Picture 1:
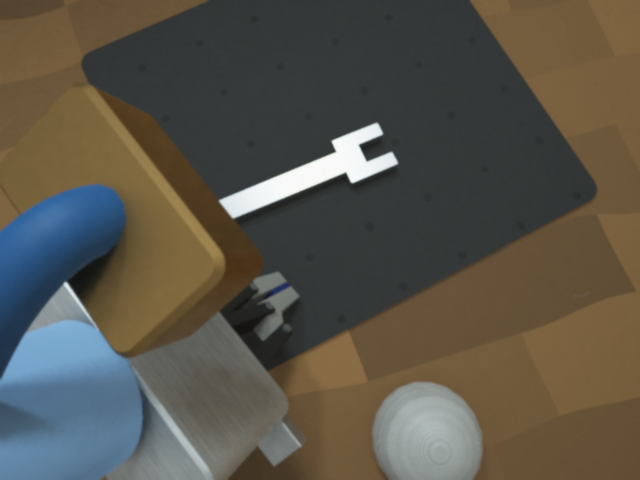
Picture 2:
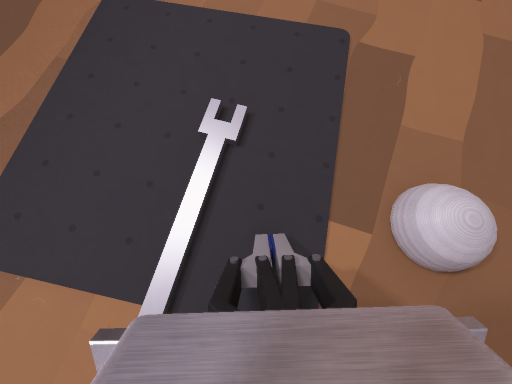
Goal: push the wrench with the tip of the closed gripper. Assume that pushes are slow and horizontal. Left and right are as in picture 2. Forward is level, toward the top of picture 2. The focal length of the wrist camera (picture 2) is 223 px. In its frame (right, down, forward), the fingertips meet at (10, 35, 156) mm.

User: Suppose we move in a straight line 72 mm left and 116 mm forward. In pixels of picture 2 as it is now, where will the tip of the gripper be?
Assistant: (182, 102)

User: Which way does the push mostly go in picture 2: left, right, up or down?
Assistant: up

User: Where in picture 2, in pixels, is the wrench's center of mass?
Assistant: (198, 189)

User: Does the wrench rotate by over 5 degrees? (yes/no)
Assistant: yes

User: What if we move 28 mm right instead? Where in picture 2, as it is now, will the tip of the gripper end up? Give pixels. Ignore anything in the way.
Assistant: (310, 242)

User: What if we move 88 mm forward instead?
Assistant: (268, 131)

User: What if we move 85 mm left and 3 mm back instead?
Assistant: (148, 245)
